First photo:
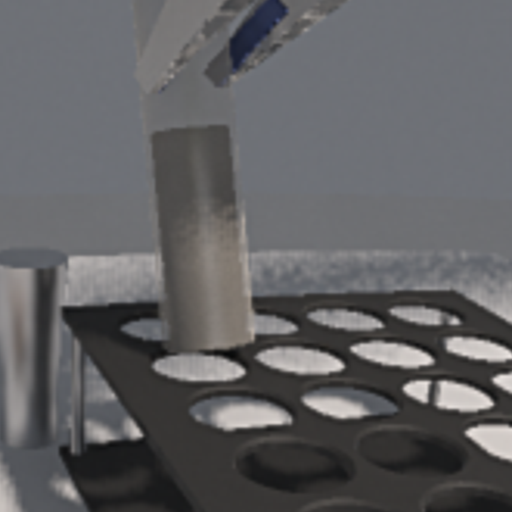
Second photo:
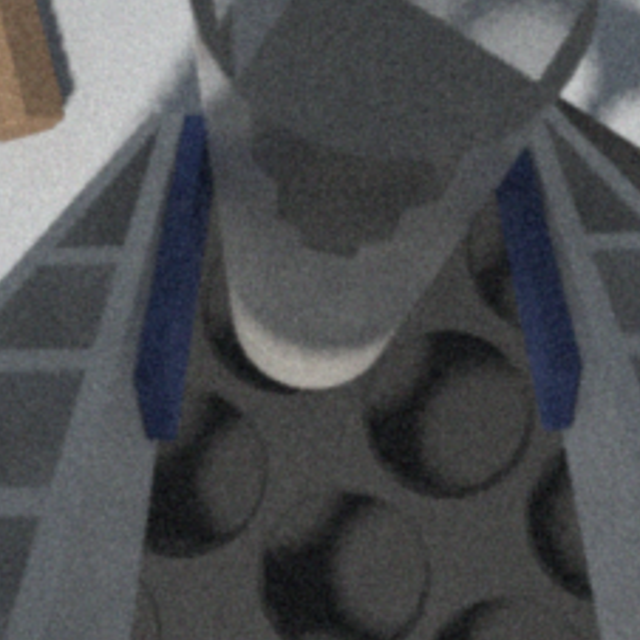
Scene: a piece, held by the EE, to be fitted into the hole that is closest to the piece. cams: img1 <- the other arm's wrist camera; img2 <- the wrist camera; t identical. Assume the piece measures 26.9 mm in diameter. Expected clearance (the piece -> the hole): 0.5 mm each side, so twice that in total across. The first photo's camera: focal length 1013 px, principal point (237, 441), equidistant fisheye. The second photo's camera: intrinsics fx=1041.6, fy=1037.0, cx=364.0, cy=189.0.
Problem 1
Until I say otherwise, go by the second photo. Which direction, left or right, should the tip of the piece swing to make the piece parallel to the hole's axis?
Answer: right

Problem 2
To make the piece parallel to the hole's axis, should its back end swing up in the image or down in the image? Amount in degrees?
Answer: 15 deg down

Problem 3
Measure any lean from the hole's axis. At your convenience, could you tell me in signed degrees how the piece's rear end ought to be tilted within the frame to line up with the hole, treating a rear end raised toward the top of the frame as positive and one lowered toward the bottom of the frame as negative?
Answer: -15°

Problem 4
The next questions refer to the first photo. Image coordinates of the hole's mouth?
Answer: (199, 361)

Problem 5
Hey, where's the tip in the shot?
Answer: (209, 346)

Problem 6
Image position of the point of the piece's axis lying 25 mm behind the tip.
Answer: (201, 261)

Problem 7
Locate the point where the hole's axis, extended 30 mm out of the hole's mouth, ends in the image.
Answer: (206, 262)

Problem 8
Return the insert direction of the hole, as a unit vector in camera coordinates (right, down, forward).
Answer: [-0.08, 0.90, 0.43]

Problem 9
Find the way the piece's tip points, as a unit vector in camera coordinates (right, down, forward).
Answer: [0.09, 0.97, 0.22]

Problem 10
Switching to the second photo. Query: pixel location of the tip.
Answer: (313, 308)

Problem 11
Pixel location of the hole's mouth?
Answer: (286, 307)

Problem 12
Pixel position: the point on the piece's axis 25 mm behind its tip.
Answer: (321, 274)

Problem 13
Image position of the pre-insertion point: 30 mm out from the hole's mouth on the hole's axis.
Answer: (273, 321)

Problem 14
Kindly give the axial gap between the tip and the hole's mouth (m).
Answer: 0.0034

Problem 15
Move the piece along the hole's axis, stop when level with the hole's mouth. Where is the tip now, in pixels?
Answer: (314, 306)

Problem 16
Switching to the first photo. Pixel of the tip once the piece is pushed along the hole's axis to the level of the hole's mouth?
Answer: (208, 357)
